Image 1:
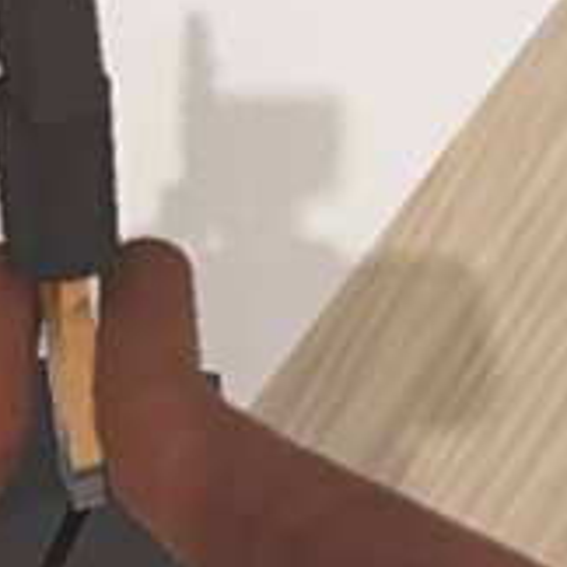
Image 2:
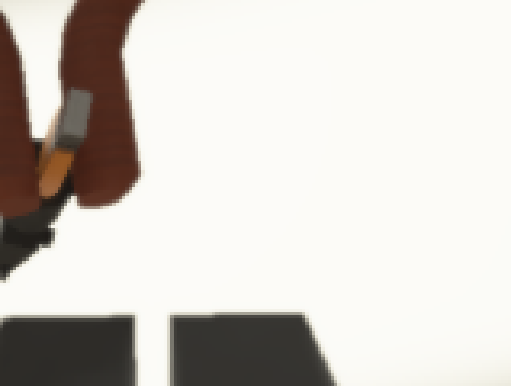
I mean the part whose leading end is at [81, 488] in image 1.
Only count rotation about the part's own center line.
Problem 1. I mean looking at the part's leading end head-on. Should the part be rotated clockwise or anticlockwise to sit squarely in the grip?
anticlockwise
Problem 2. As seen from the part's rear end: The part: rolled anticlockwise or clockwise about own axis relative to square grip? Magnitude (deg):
18° anticlockwise
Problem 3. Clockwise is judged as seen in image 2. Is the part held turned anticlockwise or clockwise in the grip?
clockwise
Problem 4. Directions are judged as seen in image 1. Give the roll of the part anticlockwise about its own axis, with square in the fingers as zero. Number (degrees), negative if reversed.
18
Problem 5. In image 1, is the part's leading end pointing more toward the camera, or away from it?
away
